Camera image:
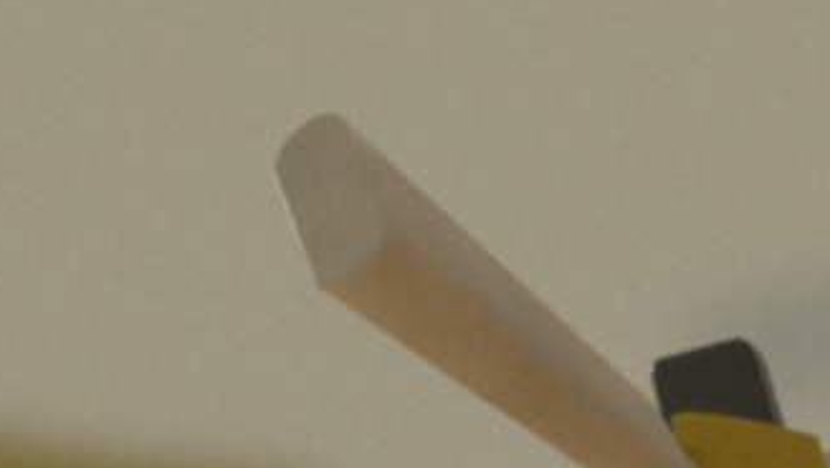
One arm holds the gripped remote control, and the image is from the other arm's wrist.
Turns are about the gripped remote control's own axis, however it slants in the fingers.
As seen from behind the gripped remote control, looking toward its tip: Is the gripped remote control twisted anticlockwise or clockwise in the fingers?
clockwise

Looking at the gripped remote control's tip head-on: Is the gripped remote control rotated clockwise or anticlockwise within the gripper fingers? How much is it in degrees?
anticlockwise, 23 degrees

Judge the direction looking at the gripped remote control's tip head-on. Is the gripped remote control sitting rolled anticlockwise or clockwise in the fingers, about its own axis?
anticlockwise

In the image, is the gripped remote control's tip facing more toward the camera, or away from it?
toward
